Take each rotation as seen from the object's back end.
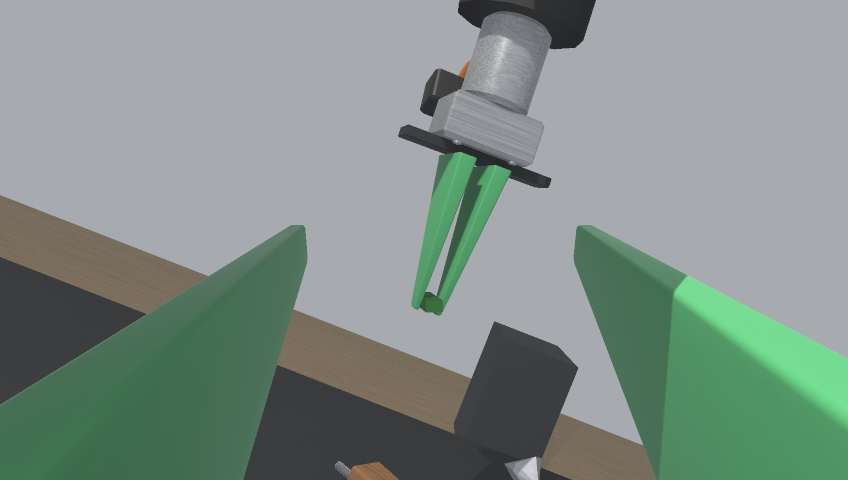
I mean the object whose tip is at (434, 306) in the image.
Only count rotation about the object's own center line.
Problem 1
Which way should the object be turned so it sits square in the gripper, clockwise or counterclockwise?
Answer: Counterclockwise
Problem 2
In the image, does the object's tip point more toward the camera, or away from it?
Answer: Toward
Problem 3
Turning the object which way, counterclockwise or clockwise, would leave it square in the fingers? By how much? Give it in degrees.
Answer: Counterclockwise, 17°
